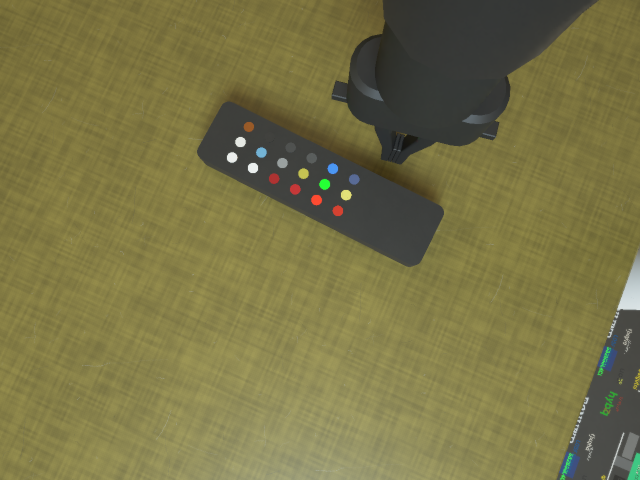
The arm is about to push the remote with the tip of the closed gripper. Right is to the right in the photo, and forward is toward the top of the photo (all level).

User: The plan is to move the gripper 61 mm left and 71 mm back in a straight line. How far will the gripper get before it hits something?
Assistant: About 13 mm
